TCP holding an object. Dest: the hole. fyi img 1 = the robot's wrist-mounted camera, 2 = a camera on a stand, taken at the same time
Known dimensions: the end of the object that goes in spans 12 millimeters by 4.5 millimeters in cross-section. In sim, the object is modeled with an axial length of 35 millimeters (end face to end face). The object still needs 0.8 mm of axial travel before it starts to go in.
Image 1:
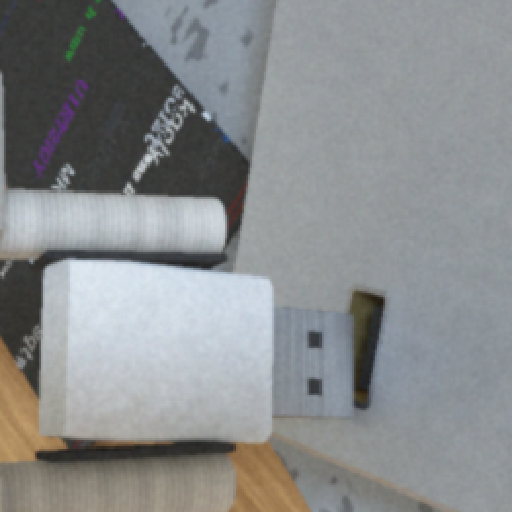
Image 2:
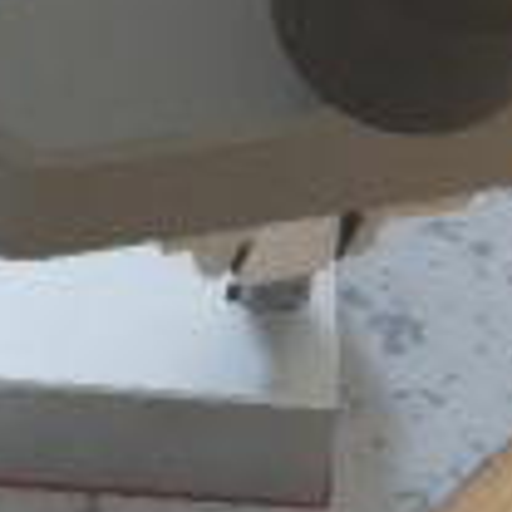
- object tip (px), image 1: (343, 366)
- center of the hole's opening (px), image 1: (360, 346)
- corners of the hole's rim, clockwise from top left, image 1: (353, 288), (386, 297), (366, 404), (335, 393)
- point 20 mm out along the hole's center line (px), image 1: (229, 344)
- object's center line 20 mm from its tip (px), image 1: (192, 357)
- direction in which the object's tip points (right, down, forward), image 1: [0.82, 0.06, 0.57]
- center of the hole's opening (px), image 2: (259, 294)
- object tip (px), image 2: (274, 298)
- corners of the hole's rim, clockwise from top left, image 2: (225, 282), (294, 286), (293, 307), (224, 303)
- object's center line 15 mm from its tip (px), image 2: (282, 254)
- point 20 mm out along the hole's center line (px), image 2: (270, 219)
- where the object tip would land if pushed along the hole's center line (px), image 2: (274, 301)
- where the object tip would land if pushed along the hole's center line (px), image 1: (347, 366)

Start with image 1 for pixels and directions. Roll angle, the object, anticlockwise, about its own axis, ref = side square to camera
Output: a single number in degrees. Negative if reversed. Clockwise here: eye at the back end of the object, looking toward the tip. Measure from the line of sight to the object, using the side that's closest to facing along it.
5

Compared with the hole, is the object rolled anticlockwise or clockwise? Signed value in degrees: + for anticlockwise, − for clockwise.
17

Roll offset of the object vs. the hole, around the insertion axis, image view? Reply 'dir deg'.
ccw 17

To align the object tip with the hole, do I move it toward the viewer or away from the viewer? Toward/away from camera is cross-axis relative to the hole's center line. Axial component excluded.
toward

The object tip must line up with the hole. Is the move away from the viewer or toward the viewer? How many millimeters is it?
1.9 mm toward

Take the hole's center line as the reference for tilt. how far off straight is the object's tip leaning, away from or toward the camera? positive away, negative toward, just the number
-10°

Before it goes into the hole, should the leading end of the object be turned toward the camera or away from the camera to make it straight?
away

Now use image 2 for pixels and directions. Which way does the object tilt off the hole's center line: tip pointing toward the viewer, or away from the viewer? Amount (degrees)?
10 degrees away

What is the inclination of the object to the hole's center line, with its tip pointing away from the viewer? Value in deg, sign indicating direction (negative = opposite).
10
